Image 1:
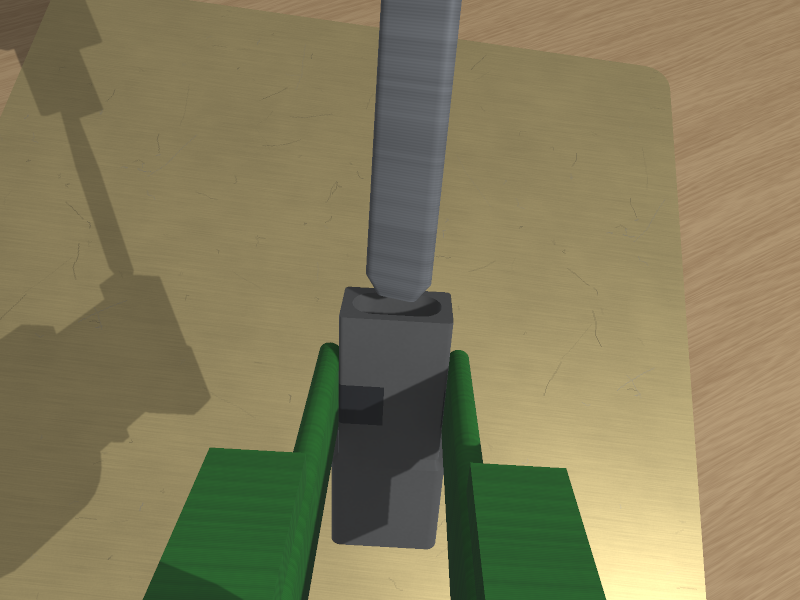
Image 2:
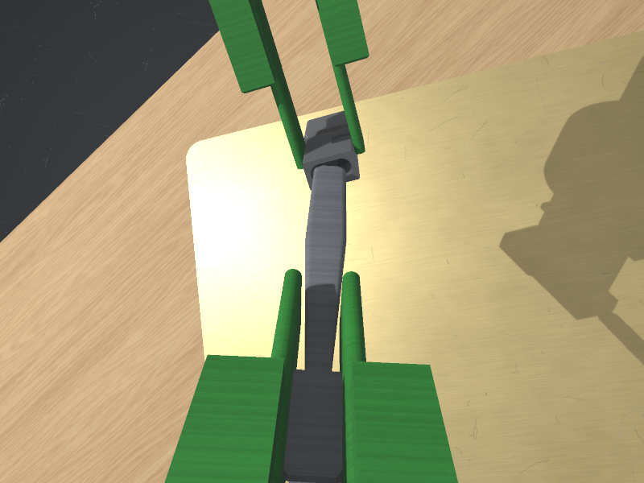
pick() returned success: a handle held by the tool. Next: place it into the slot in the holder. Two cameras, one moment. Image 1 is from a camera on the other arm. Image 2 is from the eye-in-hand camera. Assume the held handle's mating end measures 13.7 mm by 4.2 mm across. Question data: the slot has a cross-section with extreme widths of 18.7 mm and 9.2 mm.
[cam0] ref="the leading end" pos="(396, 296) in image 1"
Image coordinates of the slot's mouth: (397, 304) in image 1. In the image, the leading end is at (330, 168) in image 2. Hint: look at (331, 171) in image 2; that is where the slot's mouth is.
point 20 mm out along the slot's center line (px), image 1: (402, 213)
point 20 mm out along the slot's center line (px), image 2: (330, 189)
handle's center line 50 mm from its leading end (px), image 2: (326, 225)
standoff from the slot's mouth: 3.2 mm
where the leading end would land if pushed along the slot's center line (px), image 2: (330, 165)
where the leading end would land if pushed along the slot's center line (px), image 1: (395, 310)
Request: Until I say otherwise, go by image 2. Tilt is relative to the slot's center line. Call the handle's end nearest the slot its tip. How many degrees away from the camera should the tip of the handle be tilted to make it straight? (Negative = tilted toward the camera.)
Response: 2°
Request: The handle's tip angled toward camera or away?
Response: toward
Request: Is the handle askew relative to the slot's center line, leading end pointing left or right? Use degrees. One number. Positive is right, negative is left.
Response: 1
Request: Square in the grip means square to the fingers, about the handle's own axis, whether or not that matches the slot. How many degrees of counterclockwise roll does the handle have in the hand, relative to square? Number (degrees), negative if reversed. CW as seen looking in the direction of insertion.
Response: 0
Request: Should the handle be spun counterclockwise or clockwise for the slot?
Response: Counterclockwise
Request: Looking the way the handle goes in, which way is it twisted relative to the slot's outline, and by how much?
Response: Clockwise, 18°
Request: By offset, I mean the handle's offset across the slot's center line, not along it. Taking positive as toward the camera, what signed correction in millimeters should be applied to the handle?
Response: -2.5 mm
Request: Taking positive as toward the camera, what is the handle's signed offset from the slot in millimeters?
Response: +2.5 mm
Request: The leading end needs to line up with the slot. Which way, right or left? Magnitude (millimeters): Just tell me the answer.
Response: right, 0.6 mm
